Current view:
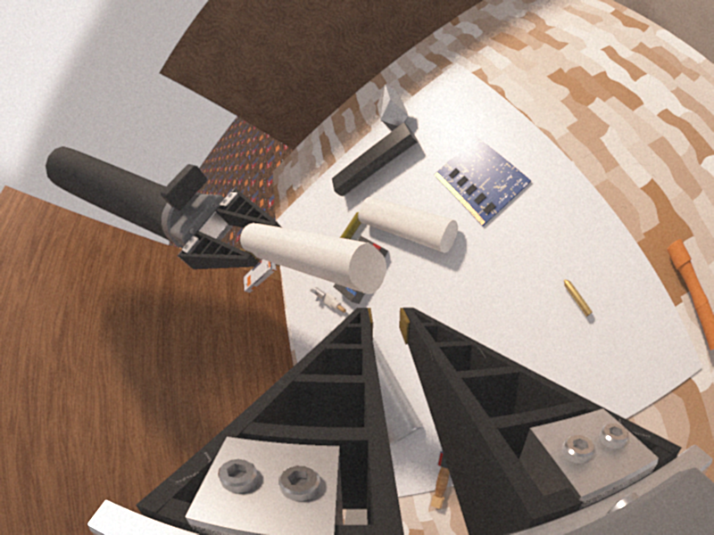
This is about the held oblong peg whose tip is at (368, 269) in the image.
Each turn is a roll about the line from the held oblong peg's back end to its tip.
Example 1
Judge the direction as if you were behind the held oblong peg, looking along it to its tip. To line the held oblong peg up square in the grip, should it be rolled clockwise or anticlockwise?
Anticlockwise

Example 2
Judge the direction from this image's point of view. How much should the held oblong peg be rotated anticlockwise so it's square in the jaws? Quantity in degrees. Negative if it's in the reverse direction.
-11

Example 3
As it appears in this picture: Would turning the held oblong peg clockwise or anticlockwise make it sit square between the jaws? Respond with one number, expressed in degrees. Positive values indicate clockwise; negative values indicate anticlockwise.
+11
